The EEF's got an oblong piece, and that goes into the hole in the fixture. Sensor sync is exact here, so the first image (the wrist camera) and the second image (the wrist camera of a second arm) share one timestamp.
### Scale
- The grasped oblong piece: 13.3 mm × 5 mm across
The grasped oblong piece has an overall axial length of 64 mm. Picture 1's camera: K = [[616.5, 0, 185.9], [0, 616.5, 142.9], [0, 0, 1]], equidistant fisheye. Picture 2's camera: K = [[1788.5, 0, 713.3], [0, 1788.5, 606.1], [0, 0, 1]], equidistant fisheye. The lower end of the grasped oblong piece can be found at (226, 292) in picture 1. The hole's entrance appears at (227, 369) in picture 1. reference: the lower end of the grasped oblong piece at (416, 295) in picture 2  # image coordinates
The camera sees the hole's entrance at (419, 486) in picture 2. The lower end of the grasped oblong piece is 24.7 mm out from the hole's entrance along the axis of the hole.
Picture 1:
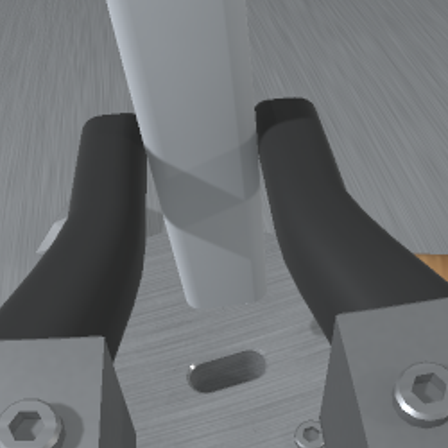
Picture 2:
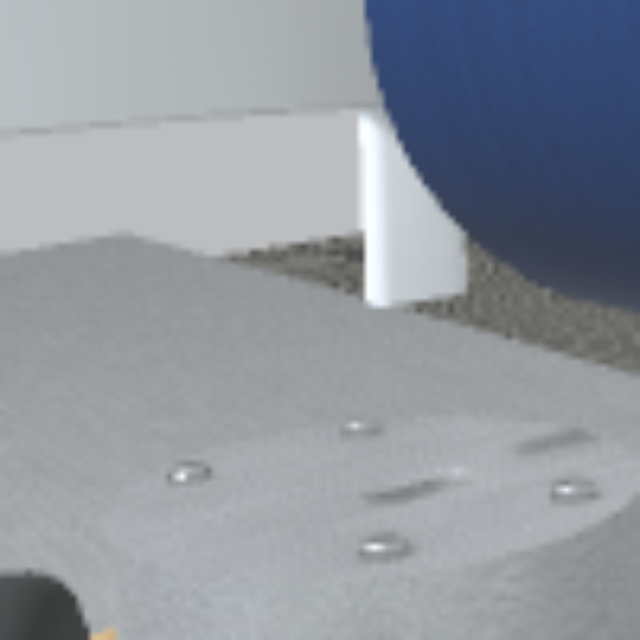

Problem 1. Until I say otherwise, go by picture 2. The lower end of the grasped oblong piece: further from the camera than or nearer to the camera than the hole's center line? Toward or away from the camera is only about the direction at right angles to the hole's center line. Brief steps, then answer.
Picture 2: tip at (416, 295), hole at (419, 486)
Picture 1: tip at (226, 292), hole at (227, 369)
Let g be the gap along the axis, d the offset away from picture 2's camera, and s the offset to the right in picture 2
s ≈ 1.4 mm
In picture 2 it looks 23.9 mm out along the axis: 0.96 g + 0.28 d = 23.9
In picture 1 it looks 12.5 mm out along the axis: 0.5 g + 0.78 d - 0.37 s = 12.5
Solving: g = 24.6 mm, d = 0.9 mm
Answer: further

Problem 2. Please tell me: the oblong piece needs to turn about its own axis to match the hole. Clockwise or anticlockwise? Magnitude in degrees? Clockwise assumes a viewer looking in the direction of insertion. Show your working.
Across its tip, its midline runs from (368, 303) to (463, 287)
Matched to the hole, that would run from (373, 306) to (458, 285)
So it's rolled about 12° clockwise
Answer: 12° anticlockwise

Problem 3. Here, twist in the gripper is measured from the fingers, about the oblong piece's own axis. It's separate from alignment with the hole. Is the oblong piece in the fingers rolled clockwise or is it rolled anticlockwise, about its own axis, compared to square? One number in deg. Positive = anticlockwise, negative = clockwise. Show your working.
Across its tip, its midline runs from (368, 303) to (463, 287)
Square in the fingers, that would run from (368, 303) to (463, 287)
So it's rolled about 0°
Answer: 0

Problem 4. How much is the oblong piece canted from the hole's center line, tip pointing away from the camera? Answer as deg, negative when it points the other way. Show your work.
If it were straight, the oblong piece would be seen about 80° from end-on
It's seen about 73° from end-on
Its back end leans 80 - 73 = 7° nearer to the camera, so its tip points further from the camera
Answer: +7
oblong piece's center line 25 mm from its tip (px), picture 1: (210, 196)
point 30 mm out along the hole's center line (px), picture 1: (213, 275)
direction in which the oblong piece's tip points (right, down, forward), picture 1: [0.14, 0.69, 0.71]
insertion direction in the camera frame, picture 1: [0.13, 0.77, 0.63]
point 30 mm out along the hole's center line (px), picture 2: (402, 255)
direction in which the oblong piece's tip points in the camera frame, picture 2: [-0.02, 0.89, 0.45]
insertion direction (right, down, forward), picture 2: [0.03, 0.93, 0.35]
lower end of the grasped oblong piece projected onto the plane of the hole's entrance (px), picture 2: (430, 483)
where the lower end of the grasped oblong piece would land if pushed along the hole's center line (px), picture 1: (236, 367)
